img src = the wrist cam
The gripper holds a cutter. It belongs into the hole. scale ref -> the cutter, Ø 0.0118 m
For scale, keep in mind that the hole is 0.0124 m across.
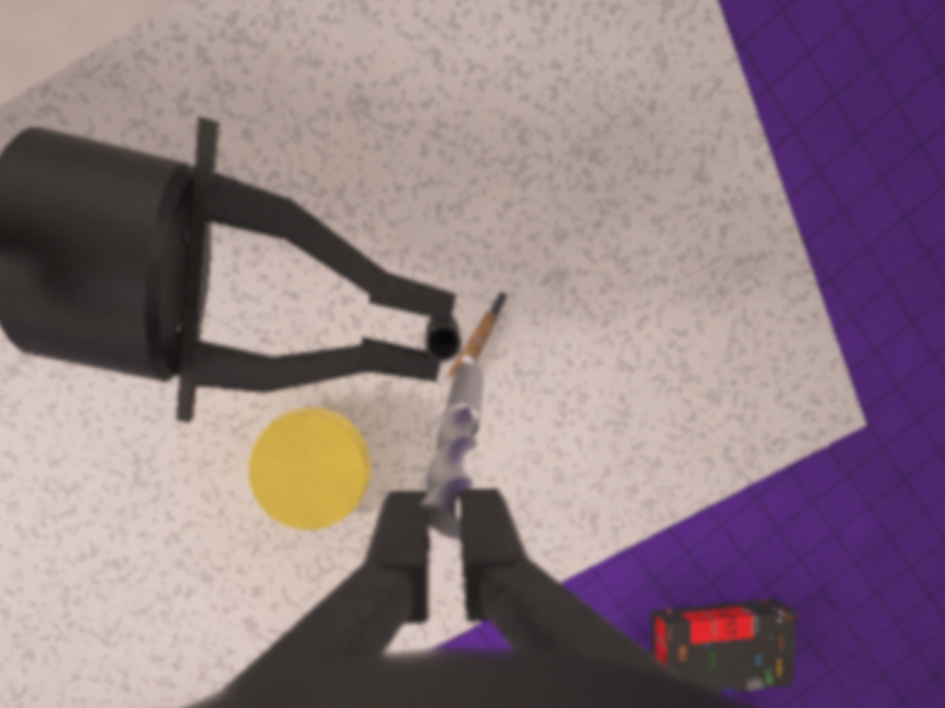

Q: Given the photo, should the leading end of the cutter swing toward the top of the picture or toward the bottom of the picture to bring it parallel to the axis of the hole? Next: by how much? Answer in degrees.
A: 1° down
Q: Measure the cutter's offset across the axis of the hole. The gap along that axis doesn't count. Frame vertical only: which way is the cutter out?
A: Toward the bottom
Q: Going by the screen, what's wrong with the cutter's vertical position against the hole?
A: It's low
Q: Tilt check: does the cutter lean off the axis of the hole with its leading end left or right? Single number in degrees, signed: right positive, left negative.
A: 5
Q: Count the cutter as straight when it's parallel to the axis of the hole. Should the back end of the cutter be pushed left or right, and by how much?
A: Right, 5°
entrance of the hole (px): (443, 343)
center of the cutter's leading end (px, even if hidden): (469, 378)
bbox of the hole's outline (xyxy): [427, 327, 458, 358]
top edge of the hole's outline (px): (443, 327)
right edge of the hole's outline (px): (458, 343)
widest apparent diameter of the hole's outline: 32 px
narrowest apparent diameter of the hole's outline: 31 px
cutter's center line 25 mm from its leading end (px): (465, 395)
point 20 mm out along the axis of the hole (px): (443, 352)
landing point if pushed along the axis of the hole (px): (466, 365)
